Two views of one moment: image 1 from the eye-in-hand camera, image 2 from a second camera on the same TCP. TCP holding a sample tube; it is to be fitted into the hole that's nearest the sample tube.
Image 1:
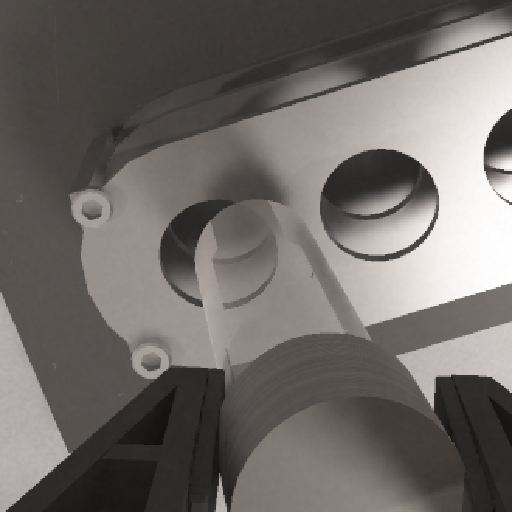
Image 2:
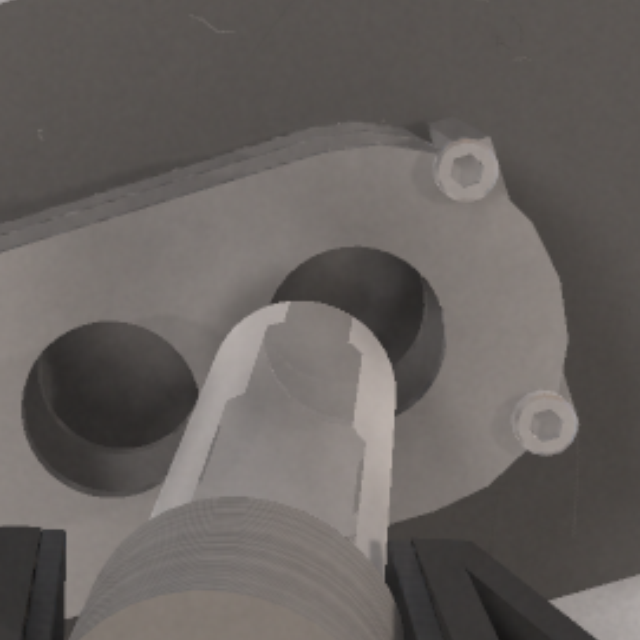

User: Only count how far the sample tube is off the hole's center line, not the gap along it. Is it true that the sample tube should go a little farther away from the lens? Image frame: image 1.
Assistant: Yes
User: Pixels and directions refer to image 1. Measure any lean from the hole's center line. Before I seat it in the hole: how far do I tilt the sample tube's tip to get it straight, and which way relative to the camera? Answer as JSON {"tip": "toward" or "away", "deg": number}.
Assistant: {"tip": "toward", "deg": 5}
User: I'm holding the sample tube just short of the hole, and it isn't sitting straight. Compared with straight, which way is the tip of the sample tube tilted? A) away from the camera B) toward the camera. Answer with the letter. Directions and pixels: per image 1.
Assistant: A
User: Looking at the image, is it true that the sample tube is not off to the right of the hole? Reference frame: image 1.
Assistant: No
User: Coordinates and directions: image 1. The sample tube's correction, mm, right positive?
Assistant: -5.2 mm
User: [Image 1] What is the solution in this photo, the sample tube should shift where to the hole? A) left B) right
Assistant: A
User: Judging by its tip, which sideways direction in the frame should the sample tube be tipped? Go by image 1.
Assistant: Right
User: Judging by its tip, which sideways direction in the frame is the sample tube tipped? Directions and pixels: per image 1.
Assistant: Left
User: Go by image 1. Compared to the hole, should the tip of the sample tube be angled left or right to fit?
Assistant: Right.
